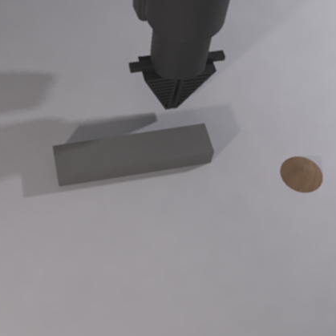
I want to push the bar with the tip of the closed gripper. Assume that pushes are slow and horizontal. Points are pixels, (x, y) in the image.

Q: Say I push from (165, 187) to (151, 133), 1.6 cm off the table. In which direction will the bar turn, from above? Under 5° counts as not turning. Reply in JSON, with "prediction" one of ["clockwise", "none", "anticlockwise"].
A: {"prediction": "anticlockwise"}

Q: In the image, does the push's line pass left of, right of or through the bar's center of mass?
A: Right of it

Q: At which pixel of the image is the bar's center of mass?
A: (132, 154)

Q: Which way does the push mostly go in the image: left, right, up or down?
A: up
